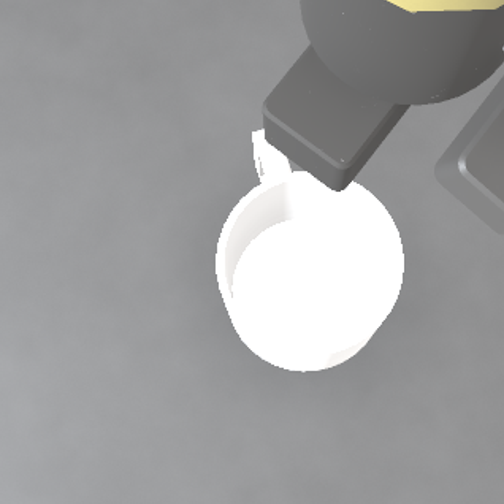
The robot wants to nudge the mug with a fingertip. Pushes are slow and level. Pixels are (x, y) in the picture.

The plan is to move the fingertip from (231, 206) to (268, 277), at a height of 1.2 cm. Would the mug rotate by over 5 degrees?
Yes.
